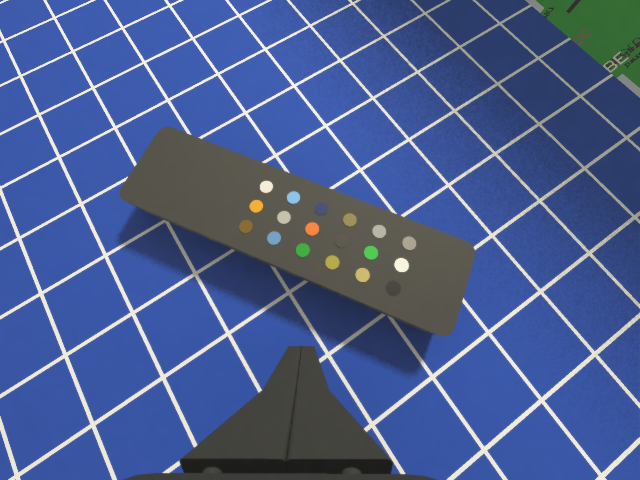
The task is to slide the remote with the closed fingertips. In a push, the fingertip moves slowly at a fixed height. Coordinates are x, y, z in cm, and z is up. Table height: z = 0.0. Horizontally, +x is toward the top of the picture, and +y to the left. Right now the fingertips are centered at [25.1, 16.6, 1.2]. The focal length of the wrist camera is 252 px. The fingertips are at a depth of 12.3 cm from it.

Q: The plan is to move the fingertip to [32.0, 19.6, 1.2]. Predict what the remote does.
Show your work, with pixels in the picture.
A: The push goes from [301, 352] to [248, 217].
In the picture, it goes mostly up.
The center of mass is at [293, 225].
The push's line passes left of the center of mass.
Pushing up, left of the center of mass, turns it clockwise.
Answer: It slides, and turns clockwise by about 15° (seen from above).

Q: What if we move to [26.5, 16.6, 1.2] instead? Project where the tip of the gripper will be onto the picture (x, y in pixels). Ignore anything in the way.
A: [301, 322]
